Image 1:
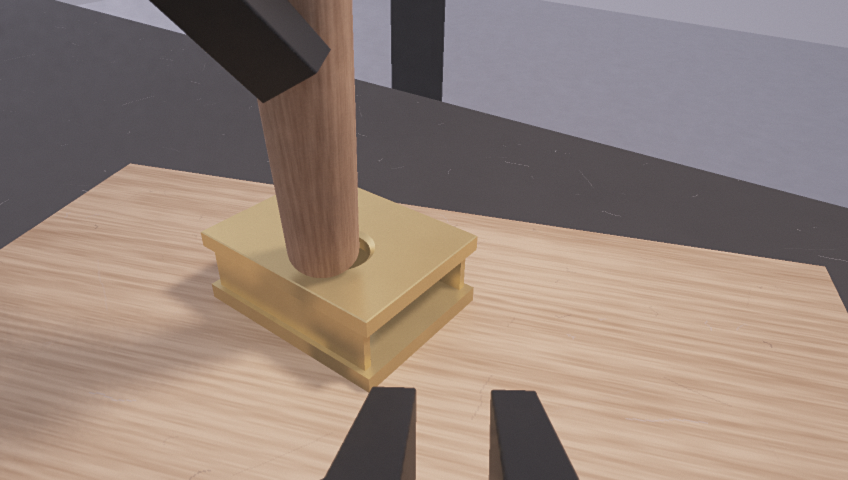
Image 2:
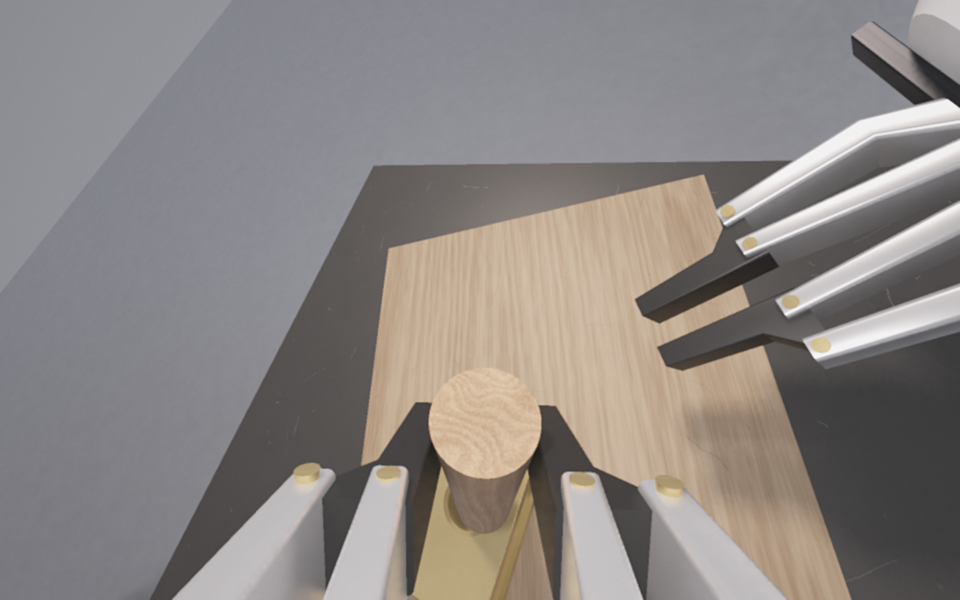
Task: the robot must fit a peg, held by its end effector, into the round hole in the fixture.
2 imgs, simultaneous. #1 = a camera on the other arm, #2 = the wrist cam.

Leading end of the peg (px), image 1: (323, 247)
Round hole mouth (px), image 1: (335, 248)
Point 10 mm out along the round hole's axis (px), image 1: (333, 224)
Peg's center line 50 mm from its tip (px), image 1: (312, 145)
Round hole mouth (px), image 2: (469, 502)
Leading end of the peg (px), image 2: (483, 503)
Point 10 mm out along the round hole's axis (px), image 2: (462, 502)
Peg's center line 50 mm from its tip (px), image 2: (483, 482)
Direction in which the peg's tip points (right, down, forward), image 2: [0.03, 0.57, 0.82]
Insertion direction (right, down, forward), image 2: [0.37, 0.42, 0.83]
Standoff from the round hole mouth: 6 mm
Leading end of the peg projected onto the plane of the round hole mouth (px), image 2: (488, 503)
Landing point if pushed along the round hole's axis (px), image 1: (324, 262)

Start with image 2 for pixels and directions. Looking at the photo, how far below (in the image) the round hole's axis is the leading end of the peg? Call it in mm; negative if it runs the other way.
0

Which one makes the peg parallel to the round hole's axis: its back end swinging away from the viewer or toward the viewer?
Away

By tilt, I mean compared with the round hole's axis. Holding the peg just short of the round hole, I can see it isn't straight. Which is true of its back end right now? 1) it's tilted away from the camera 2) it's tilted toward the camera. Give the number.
2

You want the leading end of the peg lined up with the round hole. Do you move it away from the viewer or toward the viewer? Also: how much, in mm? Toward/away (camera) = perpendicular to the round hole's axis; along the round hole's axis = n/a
Away, 9 mm

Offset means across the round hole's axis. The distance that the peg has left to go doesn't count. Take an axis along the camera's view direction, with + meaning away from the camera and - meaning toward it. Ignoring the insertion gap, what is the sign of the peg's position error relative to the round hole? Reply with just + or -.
-
